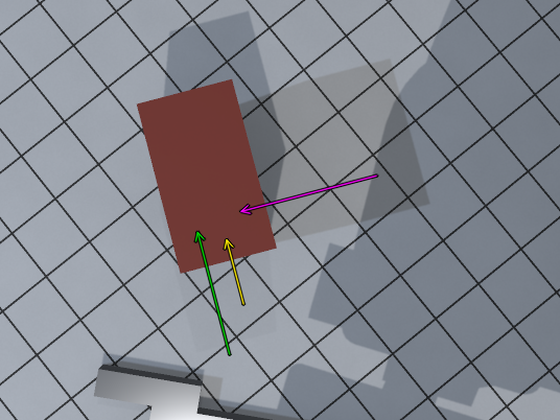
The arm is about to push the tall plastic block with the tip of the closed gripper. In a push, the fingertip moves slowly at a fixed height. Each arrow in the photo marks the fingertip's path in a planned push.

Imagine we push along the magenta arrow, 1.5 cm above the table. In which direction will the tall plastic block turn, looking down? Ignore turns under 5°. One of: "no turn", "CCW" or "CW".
CW
